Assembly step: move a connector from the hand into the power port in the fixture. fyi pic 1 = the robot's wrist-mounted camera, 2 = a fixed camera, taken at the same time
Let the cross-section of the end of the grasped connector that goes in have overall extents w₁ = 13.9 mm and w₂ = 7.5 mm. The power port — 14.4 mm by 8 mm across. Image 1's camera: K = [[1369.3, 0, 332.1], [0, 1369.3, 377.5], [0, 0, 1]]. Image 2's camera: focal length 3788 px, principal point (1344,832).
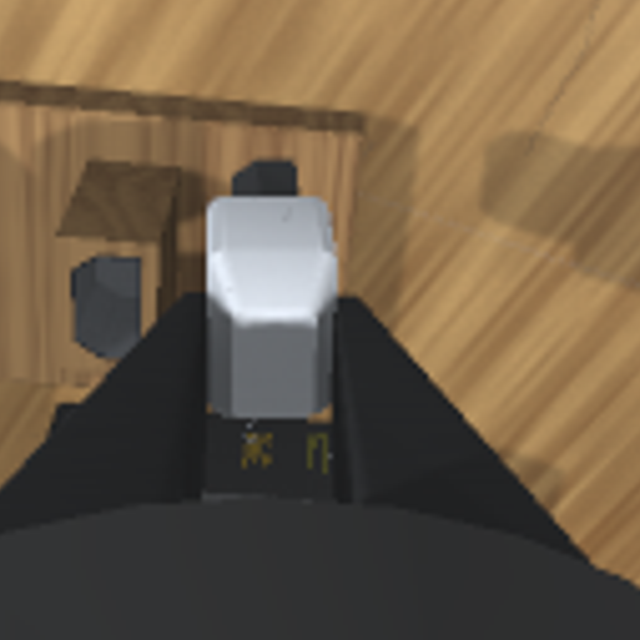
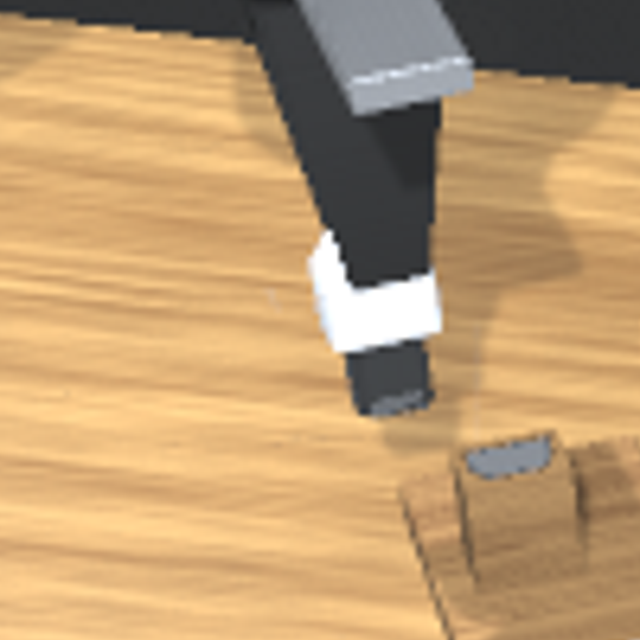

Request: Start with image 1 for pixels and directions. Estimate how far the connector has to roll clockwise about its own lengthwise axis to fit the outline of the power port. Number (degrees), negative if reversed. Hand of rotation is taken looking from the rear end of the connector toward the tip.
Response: +3
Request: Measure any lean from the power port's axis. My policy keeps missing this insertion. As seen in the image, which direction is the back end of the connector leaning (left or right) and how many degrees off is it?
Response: Right, 5 degrees
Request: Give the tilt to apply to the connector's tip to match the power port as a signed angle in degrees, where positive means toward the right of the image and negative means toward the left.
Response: +5°
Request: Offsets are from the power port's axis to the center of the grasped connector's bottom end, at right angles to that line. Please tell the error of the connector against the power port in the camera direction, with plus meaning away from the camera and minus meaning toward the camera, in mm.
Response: -19.5 mm
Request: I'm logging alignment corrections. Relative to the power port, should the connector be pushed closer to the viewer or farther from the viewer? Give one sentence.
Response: It should be pushed farther from the viewer.
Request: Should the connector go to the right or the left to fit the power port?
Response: It should go to the left.
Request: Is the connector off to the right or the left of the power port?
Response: It's off to the right.
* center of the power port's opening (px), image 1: (106,308)
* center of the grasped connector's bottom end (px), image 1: (262,212)
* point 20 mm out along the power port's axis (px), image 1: (78,393)
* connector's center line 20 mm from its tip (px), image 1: (268,292)
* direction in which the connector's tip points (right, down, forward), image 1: [-0.07, -0.53, 0.84]
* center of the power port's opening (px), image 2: (510,459)
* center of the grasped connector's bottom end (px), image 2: (395,404)
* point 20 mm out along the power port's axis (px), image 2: (499,369)
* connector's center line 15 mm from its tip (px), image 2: (383,332)
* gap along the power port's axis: 2.1 mm
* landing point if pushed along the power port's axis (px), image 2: (396,413)
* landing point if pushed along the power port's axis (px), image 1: (263,205)
